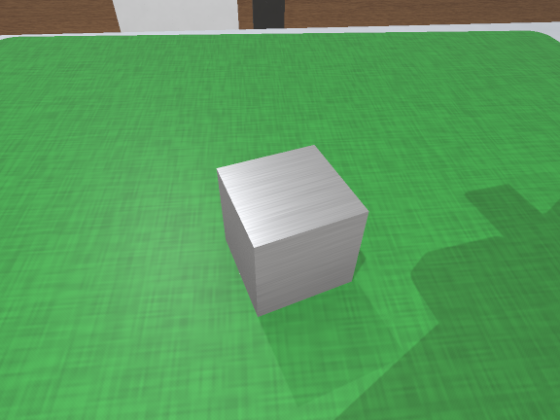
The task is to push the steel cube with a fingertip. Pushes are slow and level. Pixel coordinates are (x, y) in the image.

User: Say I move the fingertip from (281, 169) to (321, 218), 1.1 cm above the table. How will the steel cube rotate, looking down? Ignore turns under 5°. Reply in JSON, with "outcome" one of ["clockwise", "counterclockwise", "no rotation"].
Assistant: {"outcome": "clockwise"}
